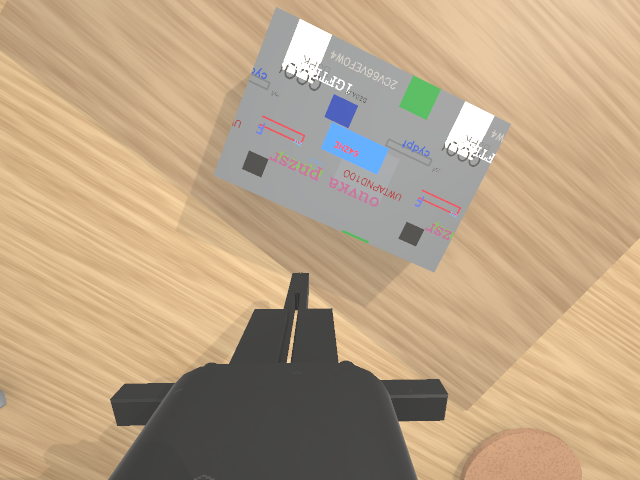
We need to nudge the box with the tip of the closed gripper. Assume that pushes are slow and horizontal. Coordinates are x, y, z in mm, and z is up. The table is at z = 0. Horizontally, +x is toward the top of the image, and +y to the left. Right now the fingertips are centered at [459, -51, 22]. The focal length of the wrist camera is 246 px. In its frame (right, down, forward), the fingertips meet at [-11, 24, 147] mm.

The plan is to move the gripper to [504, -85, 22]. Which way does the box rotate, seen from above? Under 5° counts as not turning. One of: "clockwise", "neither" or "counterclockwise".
counterclockwise
